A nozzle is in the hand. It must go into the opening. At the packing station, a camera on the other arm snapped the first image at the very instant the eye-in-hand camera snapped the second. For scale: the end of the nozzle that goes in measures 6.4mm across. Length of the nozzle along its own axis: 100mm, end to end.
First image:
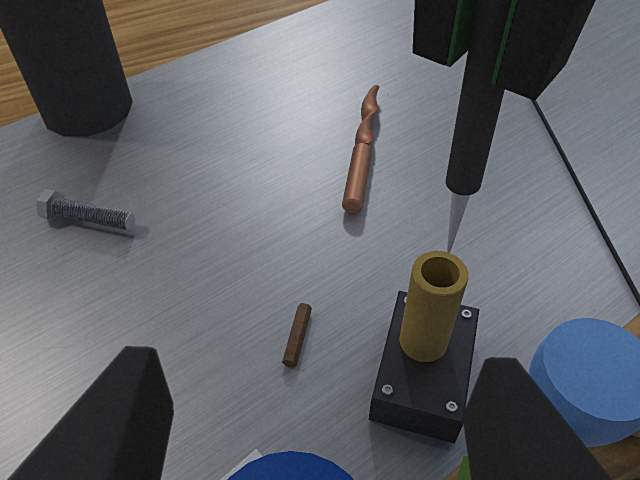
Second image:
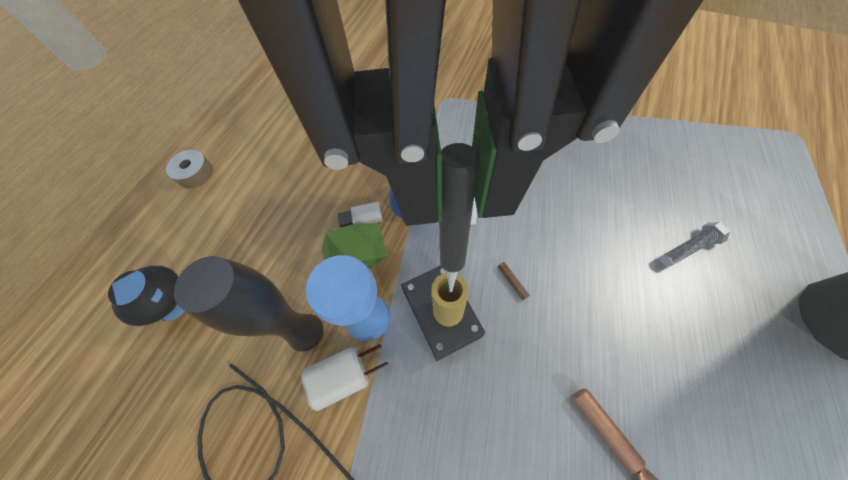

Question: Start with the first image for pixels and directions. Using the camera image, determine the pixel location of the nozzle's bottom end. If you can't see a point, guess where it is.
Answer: (448, 251)
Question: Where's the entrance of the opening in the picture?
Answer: (440, 271)
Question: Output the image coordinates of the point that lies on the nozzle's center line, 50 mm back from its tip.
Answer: (470, 150)
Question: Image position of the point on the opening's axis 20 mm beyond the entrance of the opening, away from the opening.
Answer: (448, 236)
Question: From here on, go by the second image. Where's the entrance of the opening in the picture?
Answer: (449, 289)
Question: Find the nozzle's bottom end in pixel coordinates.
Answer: (450, 290)
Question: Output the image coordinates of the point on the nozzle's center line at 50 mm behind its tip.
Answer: (453, 245)
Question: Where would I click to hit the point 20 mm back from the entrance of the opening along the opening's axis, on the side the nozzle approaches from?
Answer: (450, 277)
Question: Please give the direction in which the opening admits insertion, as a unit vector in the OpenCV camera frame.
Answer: [0.05, 0.43, 0.90]
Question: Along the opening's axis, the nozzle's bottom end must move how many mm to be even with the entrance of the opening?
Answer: 8.5 mm
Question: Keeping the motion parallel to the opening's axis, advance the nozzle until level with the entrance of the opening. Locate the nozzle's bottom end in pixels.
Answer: (450, 295)
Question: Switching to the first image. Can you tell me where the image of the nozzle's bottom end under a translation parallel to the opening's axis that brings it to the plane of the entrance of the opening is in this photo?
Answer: (445, 266)
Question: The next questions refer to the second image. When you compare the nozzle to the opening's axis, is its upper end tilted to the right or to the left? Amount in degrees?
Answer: 0°
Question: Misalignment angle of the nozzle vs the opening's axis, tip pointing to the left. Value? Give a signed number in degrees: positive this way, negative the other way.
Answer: 0
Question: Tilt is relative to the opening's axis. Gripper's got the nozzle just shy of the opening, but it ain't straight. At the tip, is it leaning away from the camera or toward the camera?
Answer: Toward
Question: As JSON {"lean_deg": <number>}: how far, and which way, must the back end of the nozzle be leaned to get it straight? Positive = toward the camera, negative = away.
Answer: {"lean_deg": 3}
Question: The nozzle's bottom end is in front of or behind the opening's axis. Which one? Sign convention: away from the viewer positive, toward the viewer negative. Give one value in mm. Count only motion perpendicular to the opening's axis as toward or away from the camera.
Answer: -3.3
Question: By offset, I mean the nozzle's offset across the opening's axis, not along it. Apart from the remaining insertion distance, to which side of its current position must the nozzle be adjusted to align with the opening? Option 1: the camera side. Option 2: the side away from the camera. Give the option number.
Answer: 2
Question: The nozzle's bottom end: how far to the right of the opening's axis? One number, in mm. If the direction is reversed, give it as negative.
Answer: 0.6
